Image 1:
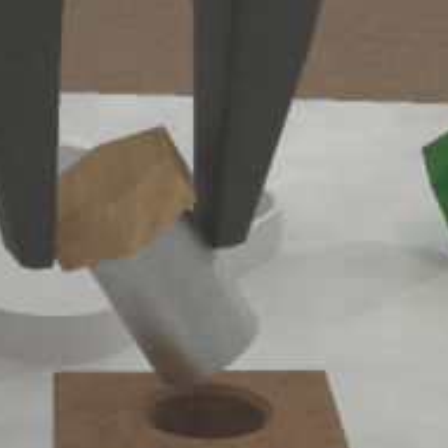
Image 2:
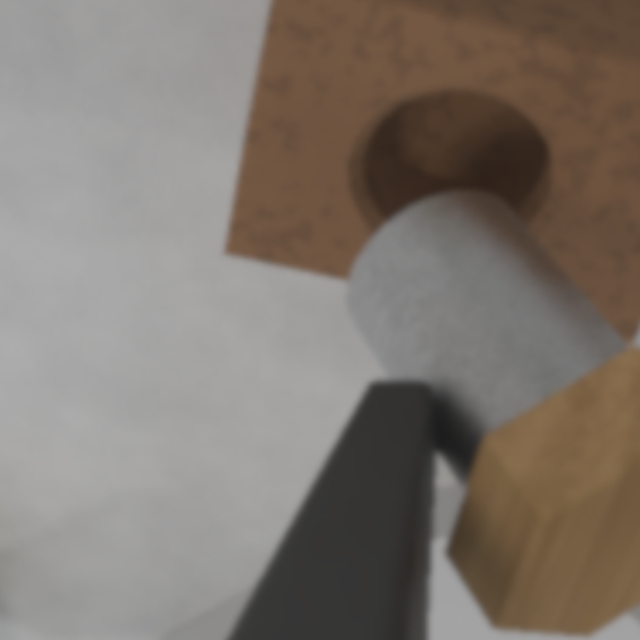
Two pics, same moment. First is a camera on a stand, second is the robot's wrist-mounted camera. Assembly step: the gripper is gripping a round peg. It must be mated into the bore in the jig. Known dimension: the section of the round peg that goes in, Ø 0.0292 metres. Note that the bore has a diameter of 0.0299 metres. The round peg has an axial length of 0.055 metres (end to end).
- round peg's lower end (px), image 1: (208,348)
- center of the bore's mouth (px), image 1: (206,410)
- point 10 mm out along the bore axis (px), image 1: (207,373)
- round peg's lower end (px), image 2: (435,270)
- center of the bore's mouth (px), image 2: (457,180)
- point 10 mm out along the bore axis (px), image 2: (453,218)
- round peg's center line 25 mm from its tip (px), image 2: (519,382)
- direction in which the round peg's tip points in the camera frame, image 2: [-0.53, -0.66, 0.53]
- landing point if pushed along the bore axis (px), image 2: (440,216)
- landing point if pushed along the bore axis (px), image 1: (207,397)
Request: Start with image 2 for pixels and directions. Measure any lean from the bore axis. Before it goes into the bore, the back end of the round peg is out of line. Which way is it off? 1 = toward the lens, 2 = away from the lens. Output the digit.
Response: 2
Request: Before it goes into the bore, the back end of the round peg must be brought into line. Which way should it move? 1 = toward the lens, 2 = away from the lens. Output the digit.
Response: 1
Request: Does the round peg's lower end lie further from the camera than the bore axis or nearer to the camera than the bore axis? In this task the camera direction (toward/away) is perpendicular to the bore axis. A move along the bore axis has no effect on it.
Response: further
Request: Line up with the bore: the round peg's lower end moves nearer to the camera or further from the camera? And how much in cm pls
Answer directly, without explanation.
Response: 0.7 cm nearer
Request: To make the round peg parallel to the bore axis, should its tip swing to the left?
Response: no
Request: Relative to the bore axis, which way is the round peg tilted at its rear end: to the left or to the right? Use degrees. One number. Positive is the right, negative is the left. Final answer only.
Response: 31
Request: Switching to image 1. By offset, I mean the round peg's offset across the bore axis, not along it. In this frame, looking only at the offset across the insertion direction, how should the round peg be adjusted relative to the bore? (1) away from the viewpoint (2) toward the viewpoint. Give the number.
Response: 2
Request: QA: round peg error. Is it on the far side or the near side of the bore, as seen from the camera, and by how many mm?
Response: Far side, 8 mm
